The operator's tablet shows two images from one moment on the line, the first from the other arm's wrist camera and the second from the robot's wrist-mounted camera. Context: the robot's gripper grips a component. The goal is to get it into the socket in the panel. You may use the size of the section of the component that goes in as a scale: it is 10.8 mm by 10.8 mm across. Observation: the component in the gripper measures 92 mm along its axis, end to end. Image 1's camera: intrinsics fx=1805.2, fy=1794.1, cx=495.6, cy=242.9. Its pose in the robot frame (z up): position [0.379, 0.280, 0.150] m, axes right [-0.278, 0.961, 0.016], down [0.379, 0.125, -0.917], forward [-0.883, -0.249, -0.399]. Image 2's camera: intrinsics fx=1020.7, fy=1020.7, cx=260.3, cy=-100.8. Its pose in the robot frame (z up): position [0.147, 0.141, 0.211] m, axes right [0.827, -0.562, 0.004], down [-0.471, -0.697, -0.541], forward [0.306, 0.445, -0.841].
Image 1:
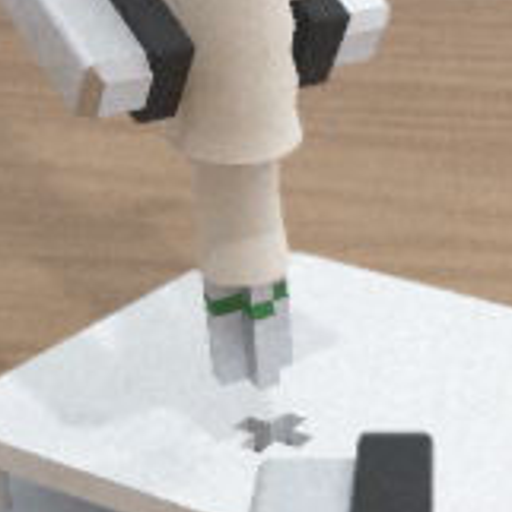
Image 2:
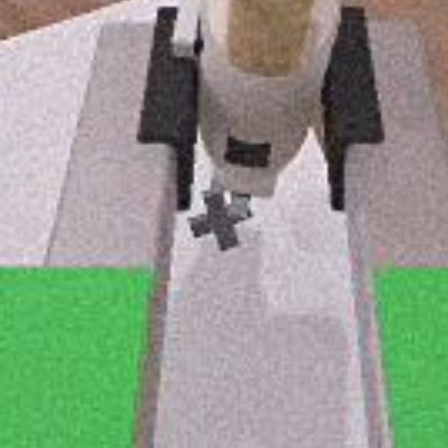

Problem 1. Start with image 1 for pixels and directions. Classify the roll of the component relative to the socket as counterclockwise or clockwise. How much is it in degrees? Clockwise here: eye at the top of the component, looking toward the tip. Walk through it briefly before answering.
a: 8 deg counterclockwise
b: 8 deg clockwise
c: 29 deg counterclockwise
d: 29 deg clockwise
Across its tip, its midline runs from x=218, y=381 to x=287, y=361
Matched to the socket, that would run from x=230, y=388 to x=275, y=354
So it's rolled about 29° clockwise
Answer: d

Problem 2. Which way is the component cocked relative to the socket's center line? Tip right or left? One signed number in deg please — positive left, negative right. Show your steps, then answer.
Tip at x=253, y=371
50 mm back along its center line: x=222, y=30
If it were straight, that would be at x=238, y=23
The difference has a component of 16.1 px left
At about 8.01 px/mm, that's 16.1 / 8.01 = 2.0 mm
Its top leans asin(2.0 / 50) = 2° that way, so its tip points right
Answer: -2

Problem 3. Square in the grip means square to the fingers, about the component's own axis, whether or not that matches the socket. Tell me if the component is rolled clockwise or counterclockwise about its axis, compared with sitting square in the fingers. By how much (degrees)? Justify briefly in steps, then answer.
Across its tip, its midline runs from x=218, y=381 to x=287, y=361
Square in the fingers, that would run from x=221, y=384 to x=284, y=358
So it's rolled about 8° clockwise
Answer: Clockwise, 8 deg

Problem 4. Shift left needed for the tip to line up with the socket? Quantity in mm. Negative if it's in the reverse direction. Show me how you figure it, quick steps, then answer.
Tip at x=253, y=371, socket at x=273, y=432
Gap along the axis ≈ 12.0 mm
Pushed straight in, it lands at x=256, y=446
Its miss has a component of 17.1 px left
Scale that way ≈ 7.13 px/mm
Offset = 17.1 / 7.13 = 2.4 mm
Answer: -2.4

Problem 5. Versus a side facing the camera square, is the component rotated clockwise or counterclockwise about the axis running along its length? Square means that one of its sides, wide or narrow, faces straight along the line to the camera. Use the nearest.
Counterclockwise

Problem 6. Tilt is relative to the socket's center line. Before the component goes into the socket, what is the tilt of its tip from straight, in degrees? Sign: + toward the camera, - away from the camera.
-3°

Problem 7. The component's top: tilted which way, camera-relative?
Toward the camera.

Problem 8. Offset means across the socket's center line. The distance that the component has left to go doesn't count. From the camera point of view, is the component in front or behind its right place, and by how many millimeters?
In front, 4.0 mm
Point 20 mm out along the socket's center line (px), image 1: x=268, y=306
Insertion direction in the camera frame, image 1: [-0.02, 0.92, 0.40]
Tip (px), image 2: x=242, y=186
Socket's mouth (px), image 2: x=220, y=217
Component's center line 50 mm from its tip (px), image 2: x=261, y=65
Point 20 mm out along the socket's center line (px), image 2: x=217, y=184
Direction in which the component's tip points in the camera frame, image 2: [-0.07, 0.56, 0.83]
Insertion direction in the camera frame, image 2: [0.00, 0.54, 0.84]
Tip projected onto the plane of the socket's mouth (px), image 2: x=243, y=206
